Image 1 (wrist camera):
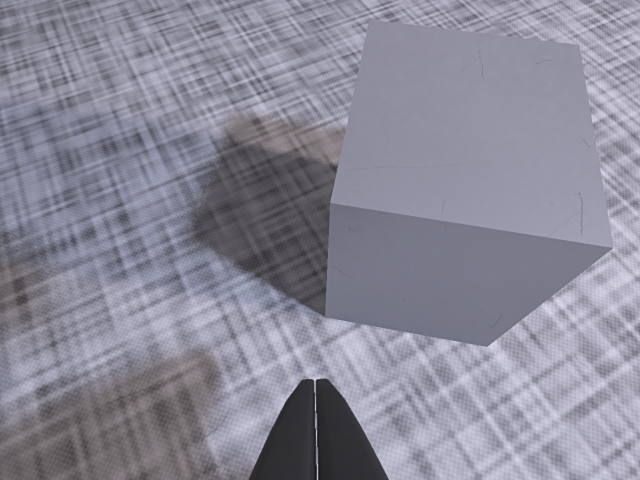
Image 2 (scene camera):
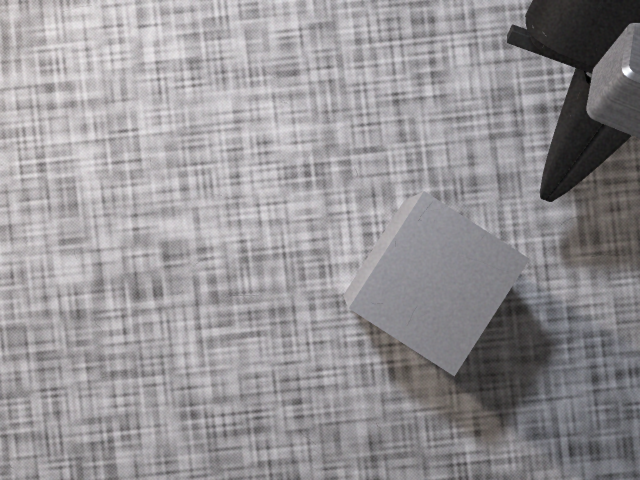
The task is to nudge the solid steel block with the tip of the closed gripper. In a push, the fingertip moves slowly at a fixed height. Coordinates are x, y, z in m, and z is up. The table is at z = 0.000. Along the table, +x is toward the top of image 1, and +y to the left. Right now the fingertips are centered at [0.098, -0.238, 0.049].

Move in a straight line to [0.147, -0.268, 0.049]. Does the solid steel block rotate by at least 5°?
No.
